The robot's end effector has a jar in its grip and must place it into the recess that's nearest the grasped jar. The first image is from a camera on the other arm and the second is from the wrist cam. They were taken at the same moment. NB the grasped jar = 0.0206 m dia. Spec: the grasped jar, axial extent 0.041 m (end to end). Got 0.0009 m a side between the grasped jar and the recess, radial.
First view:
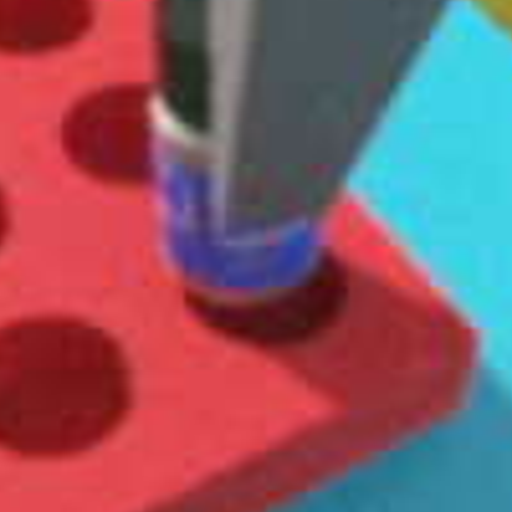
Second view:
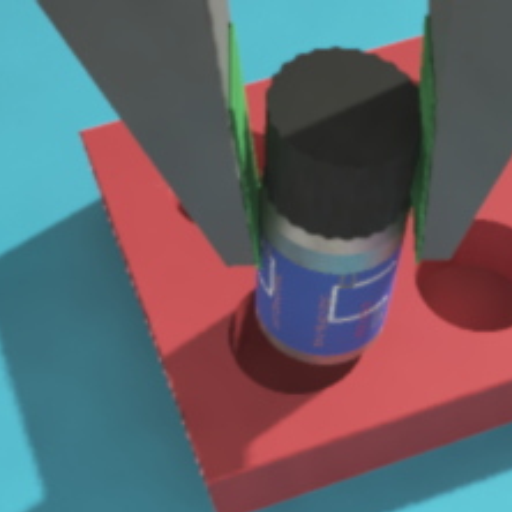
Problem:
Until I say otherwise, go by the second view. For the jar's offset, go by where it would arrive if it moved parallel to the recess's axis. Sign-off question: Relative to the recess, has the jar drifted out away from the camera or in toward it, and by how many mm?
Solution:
Out away from the camera, 2.1 mm

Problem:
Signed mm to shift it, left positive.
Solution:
3.7 mm

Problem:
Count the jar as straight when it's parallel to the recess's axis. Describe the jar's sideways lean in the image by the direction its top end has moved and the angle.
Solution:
Right, 5°

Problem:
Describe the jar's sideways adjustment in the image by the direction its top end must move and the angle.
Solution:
Left, 5°

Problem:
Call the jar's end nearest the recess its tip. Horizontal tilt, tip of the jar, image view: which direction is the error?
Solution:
Left

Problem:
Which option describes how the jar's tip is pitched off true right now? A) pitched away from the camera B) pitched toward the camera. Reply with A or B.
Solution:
B

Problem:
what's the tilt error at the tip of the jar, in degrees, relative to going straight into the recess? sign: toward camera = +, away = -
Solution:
+3°

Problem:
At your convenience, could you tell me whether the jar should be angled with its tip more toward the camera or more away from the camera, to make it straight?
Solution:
Away
